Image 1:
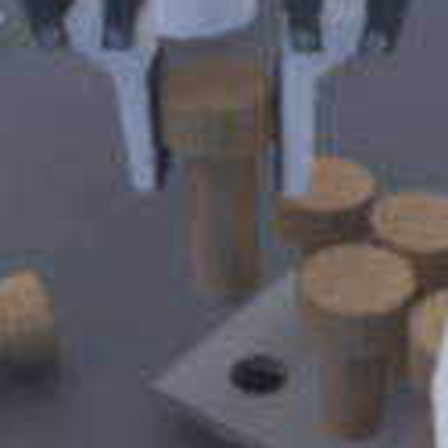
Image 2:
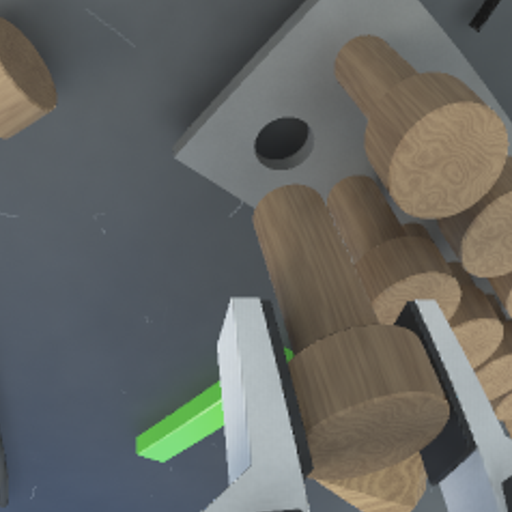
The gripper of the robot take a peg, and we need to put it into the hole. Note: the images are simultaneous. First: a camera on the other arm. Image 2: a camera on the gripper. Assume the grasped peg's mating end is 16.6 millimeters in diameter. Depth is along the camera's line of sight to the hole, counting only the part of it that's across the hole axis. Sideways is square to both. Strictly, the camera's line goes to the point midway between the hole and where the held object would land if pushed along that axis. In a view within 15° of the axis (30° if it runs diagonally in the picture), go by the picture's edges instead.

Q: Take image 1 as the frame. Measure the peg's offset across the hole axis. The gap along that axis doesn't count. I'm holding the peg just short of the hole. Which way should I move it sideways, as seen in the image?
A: Right.
